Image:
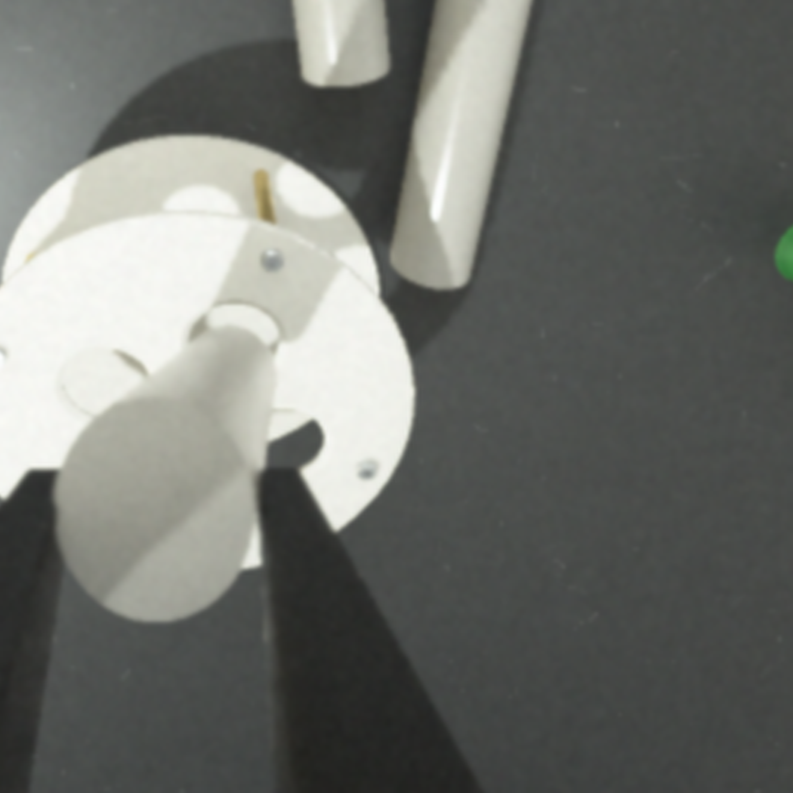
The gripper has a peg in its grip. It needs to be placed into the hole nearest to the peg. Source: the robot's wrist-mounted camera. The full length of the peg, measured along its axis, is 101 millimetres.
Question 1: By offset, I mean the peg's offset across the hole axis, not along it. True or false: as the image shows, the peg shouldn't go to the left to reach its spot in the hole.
True
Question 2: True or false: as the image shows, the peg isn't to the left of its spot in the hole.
False
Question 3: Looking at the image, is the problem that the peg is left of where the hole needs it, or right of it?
It's left of it.
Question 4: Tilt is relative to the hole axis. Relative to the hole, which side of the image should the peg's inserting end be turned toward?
Left
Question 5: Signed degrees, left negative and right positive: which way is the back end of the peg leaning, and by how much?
-5.0°
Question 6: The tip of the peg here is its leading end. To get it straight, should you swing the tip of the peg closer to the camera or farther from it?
closer
